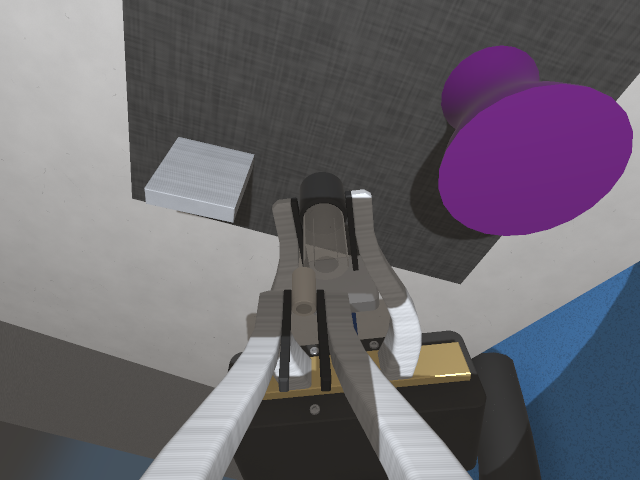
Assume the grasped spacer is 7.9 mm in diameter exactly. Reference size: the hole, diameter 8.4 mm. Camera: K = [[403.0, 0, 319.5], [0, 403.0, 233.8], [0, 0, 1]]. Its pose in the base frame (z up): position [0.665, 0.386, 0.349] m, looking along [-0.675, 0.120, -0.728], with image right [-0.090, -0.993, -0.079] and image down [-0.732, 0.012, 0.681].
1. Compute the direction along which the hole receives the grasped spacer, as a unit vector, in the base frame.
[0.00, 0.11, -0.99]
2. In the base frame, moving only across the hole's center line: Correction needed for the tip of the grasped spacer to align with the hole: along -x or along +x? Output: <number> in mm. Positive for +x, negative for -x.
-0.9
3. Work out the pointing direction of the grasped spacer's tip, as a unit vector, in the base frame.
[-0.01, 0.11, -0.99]
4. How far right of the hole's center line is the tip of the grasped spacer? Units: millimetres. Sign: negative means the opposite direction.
-7.7
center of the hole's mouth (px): (326, 264)
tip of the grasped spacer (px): (303, 275)
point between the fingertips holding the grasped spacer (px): (303, 294)
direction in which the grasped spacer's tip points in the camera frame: [-0.03, -0.67, 0.74]
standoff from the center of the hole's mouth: 4.7 mm
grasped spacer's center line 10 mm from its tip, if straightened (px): (304, 298)
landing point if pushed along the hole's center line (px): (303, 264)
